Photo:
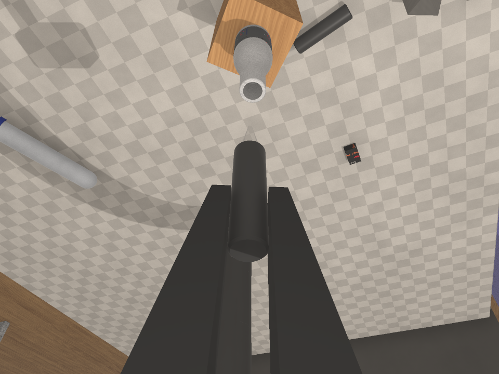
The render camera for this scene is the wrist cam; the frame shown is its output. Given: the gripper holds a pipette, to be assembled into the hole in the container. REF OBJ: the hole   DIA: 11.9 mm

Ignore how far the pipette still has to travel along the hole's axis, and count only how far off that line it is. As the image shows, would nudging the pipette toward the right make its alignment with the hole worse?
No
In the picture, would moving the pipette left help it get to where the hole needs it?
No
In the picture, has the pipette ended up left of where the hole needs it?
Yes
